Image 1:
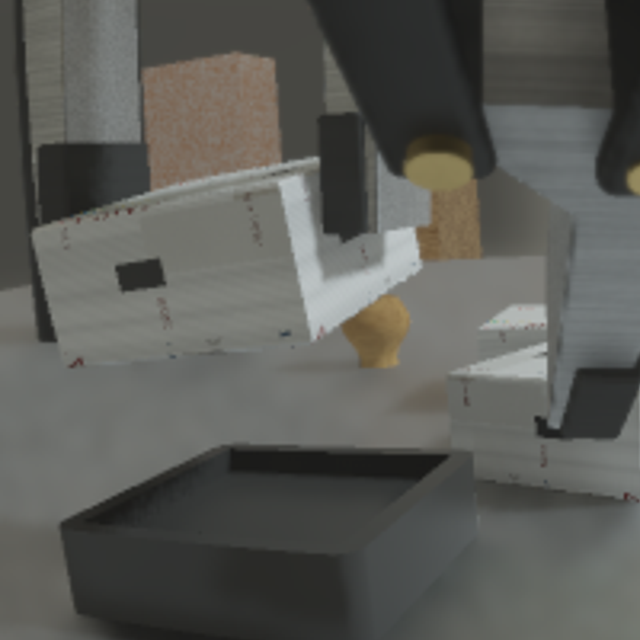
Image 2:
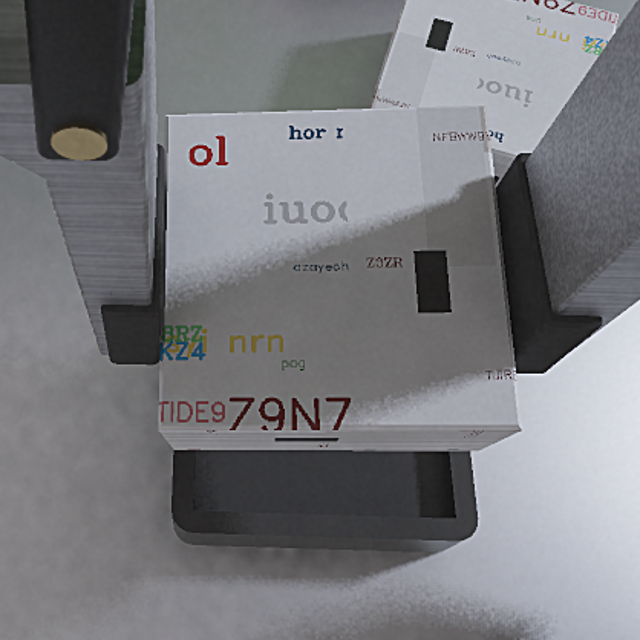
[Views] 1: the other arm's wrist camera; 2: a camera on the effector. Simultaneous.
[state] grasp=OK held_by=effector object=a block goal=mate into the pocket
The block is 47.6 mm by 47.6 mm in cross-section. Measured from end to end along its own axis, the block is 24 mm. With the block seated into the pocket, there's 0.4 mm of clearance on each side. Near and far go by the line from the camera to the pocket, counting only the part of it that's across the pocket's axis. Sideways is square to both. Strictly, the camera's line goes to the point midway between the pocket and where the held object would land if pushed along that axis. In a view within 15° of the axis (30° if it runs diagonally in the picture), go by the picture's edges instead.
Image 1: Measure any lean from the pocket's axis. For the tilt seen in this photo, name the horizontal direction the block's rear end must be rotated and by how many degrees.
Right, 7°

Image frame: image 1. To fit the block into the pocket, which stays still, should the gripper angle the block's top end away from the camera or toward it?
Angle the top end 4 degrees away from the camera.

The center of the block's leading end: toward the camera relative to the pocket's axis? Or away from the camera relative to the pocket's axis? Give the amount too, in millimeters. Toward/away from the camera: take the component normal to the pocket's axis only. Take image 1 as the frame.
away, 6.0 mm

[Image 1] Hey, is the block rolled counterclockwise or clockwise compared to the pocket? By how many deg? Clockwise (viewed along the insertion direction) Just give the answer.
counterclockwise, 1°

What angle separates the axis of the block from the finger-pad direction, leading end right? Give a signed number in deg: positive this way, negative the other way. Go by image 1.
6
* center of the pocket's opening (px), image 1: (275, 488)
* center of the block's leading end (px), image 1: (251, 317)
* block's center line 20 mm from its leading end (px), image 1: (226, 204)
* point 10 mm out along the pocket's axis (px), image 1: (268, 432)
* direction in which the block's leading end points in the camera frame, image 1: [0.17, 0.95, 0.25]
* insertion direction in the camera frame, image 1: [0.07, 0.99, 0.15]
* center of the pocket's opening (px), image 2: (319, 388)
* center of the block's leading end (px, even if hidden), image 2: (318, 306)
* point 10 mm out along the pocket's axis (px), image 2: (326, 372)
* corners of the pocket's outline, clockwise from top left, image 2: (199, 275), (431, 280), (456, 518), (192, 510)
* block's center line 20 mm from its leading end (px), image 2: (327, 268)
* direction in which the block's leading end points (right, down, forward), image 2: [0.08, 0.31, 0.95]
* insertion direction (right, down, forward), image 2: [0.01, 0.43, 0.90]
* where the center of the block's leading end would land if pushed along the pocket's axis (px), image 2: (298, 366)
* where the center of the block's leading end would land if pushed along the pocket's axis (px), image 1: (268, 479)

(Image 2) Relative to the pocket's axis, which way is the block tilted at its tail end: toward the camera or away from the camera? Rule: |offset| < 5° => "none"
toward
